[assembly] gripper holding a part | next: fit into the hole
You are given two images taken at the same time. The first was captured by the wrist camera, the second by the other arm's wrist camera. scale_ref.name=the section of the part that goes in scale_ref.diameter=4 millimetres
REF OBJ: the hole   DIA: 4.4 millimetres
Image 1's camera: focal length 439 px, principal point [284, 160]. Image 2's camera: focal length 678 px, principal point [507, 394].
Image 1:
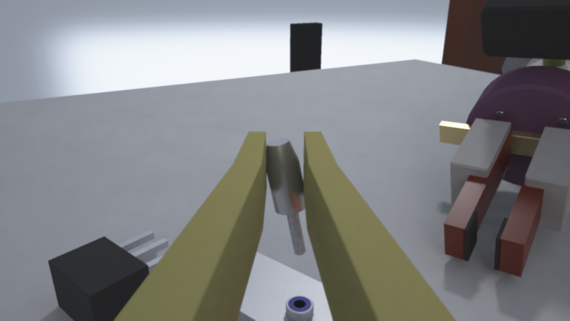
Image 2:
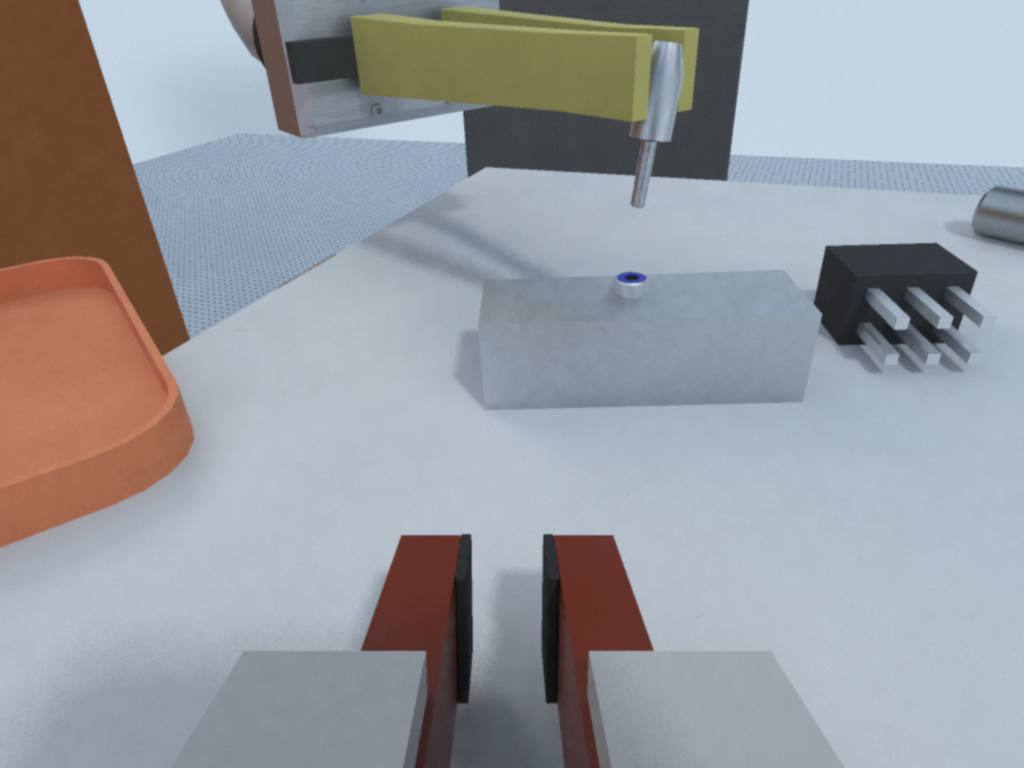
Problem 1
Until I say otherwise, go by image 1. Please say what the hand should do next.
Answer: Tilt the part's upper end 11 deg right, pivoting on its tip. Move the part 1 mm toward the camera. Then push it straight in.
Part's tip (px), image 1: [300, 253]
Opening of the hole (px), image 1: [299, 303]
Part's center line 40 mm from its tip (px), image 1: [278, 144]
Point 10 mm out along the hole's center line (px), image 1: [300, 280]
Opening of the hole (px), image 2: [631, 277]
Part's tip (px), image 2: [636, 207]
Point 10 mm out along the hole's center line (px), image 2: [633, 244]
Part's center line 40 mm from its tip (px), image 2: [667, 46]
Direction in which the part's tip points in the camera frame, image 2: [-0.11, 0.89, 0.44]
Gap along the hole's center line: 21 mm
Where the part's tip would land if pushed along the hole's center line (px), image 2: [633, 278]
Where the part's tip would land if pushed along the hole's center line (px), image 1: [299, 302]
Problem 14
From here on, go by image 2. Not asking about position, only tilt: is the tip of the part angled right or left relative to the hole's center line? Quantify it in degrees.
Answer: Left, 8 deg
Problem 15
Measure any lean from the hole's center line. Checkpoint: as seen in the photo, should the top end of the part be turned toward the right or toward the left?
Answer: left
